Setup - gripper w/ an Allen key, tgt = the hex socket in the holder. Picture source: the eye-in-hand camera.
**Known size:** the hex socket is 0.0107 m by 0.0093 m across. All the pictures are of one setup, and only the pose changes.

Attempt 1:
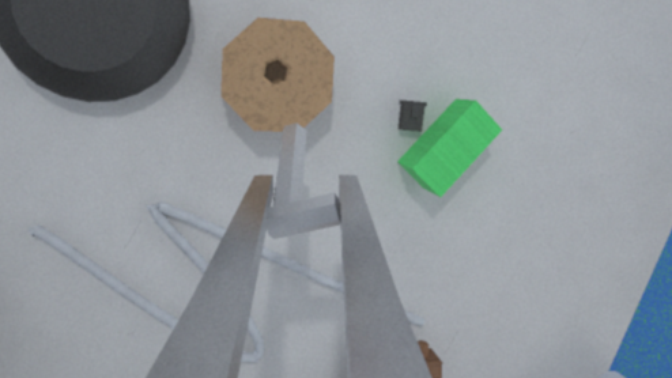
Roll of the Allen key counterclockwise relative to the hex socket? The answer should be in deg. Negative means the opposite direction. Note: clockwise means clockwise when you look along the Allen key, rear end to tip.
1
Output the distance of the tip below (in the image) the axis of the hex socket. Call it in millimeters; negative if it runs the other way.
23.2
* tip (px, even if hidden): [294, 132]

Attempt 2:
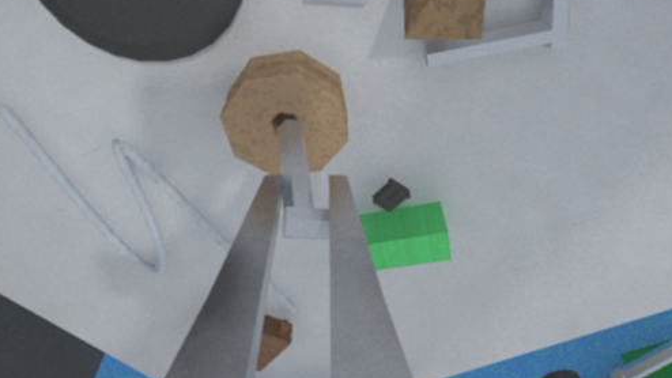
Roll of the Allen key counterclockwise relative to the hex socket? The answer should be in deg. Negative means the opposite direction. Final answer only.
1
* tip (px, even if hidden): [290, 128]

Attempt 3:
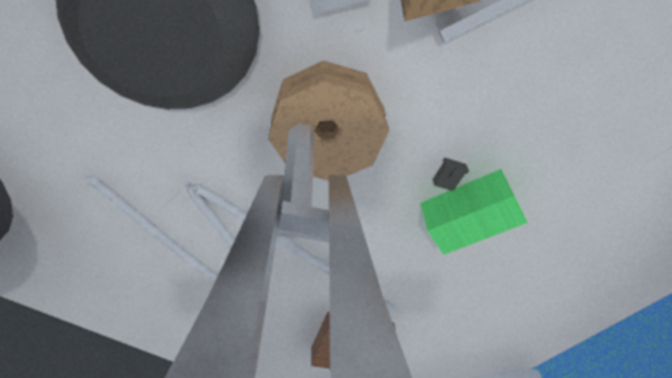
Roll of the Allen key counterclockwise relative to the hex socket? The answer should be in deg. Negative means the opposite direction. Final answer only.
-20
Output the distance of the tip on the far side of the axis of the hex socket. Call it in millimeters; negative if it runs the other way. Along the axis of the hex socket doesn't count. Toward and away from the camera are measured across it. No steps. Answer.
-6.7
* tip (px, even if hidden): [301, 132]

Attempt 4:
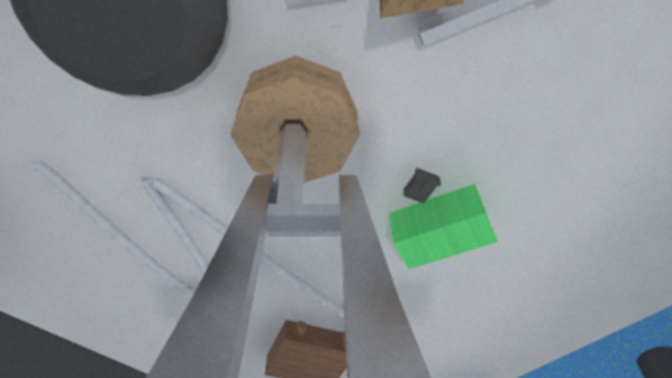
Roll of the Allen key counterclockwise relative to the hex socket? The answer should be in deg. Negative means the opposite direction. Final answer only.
0
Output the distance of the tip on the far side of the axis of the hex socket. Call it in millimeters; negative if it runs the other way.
0.0
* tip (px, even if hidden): [293, 132]

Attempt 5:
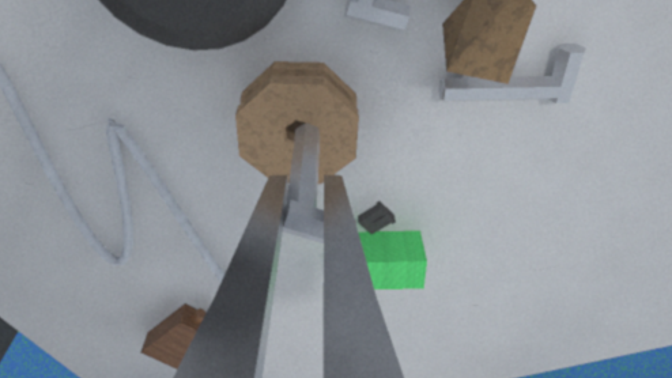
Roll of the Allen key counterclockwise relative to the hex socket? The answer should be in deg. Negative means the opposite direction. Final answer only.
2
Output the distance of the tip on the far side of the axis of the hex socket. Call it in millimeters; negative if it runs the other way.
-0.7
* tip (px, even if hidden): [308, 132]

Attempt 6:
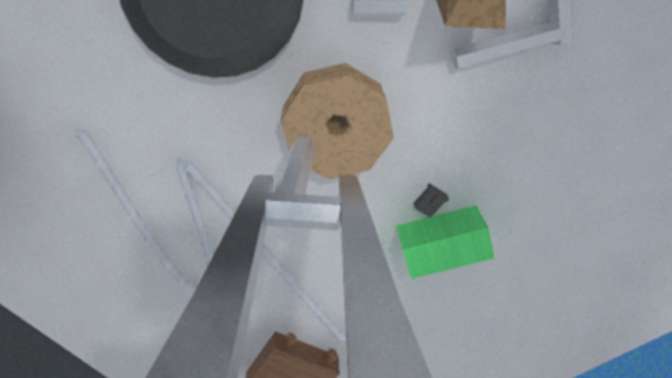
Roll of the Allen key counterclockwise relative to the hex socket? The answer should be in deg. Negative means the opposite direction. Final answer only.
8
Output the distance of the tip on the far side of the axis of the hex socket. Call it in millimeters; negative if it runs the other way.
-2.2
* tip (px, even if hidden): [303, 146]
